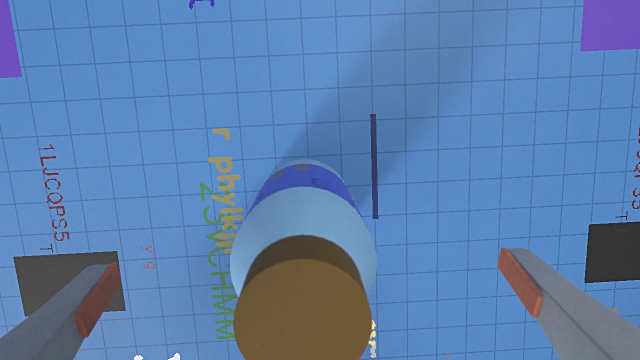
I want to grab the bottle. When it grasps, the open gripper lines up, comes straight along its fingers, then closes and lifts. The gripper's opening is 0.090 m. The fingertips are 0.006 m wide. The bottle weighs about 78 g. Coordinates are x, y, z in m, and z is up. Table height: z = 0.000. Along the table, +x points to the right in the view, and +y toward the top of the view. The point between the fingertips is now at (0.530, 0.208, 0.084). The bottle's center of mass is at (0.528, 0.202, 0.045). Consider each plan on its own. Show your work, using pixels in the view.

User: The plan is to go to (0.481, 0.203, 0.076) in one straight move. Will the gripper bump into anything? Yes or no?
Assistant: Path of the gripper's tip: (311, 264) to (118, 272)
Height above the table: 0.084 m to 0.076 m
After 0.033 m, a finger hits the bottle at (364, 271).
Answer: Yes

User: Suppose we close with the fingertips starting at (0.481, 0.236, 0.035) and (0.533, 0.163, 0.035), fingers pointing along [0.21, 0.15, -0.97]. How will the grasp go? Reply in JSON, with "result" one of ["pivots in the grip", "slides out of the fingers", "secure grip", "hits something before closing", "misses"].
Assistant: Open fingertips: (163, 131) and (318, 325)
Their height above the table: 0.035 m
Way in: clear.
The fingers overlap it by 0.017 m from their tips.
They meet a corner or a slope.
That's too steep for friction to hold.
Answer: {"result": "slides out of the fingers"}

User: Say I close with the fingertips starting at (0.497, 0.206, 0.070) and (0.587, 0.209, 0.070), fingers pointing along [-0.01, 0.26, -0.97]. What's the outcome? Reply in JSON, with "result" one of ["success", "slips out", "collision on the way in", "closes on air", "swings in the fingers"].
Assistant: Open fingertips: (190, 251) and (516, 238)
Their height above the table: 0.070 m
Way in: clear.
The fingers overlap it by 0.033 m from their tips.
Width at the pads: 0.039 m
Once gripped, the pads press on it about 15° from head-on.
Weight: about 78 g
Center of mass: (304, 236)
The pads can hold that.
Answer: {"result": "success"}

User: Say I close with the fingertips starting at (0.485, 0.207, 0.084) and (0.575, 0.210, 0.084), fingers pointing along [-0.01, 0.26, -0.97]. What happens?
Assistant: Open fingertips: (119, 271) and (498, 256)
Their height above the table: 0.084 m
Way in: clear.
The fingers overlap it by 0.018 m from their tips.
Width at the pads: 0.027 m
Once gripped, the pads press on it head-on.
Weight: about 78 g
Center of mass: (304, 236)
The pads can hold that.
Answer: It's held firmly, and lifts cleanly.

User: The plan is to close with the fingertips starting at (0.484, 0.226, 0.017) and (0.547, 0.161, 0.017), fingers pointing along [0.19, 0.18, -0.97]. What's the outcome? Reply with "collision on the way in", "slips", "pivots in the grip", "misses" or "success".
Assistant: Open fingertips: (190, 155) and (349, 306)
Their height above the table: 0.017 m
Way in: clear.
The fingers overlap it by 0.031 m from their tips.
They meet a corner or a slope.
That's too steep for friction to hold.
Answer: slips
